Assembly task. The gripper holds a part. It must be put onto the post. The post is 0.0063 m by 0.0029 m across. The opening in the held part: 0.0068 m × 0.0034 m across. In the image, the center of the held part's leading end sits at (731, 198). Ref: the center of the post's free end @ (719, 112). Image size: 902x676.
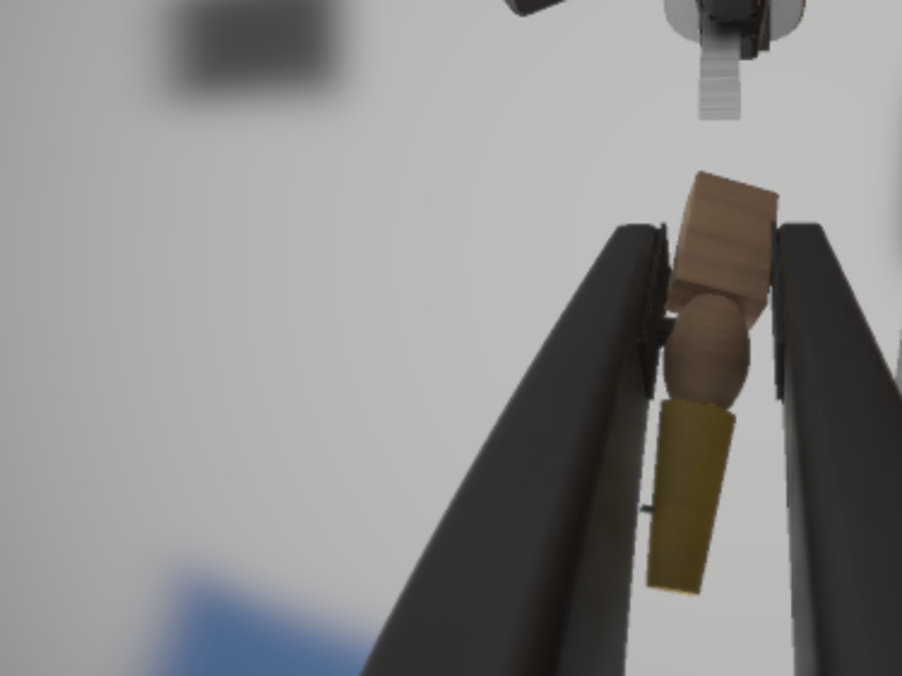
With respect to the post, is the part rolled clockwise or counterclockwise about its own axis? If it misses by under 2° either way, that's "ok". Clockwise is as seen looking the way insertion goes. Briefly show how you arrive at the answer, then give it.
Across its leading end, its midline runs from (691, 186) to (771, 209)
Matched to the post, that would run from (690, 195) to (773, 201)
So it's rolled about 18° clockwise
Answer: Clockwise

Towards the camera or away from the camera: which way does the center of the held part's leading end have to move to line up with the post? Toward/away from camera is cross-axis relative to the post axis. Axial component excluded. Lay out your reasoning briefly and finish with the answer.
Leading end at (731, 198), post at (719, 112)
Gap along the axis ≈ 17.8 mm
Pushed straight on, it lands at (730, 109)
Its miss has a component of 3.8 px towards the camera
Scale that way ≈ 5.04 px/mm
Offset = 3.8 / 5.04 = 0.8 mm
Answer: Away

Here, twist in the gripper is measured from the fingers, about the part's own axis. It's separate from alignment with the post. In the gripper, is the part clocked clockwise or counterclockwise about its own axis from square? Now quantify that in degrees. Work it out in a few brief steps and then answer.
Across its leading end, its midline runs from (691, 186) to (771, 209)
Square in the fingers, that would run from (690, 195) to (773, 201)
So it's rolled about 18° clockwise
Answer: Clockwise, 18°

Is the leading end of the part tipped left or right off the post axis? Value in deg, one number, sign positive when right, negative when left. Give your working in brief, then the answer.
Leading end at (731, 198)
30 mm back along its center line: (698, 412)
If it were straight, that would be at (734, 412)
The difference has a component of 36.2 px left
At about 9.48 px/mm, that's 36.2 / 9.48 = 3.8 mm
Its rear end leans asin(3.8 / 30) = 7° that way, so its leading end points right
Answer: 7
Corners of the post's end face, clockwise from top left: (698, 106), (740, 105), (741, 119), (699, 120)
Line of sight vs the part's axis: 49°
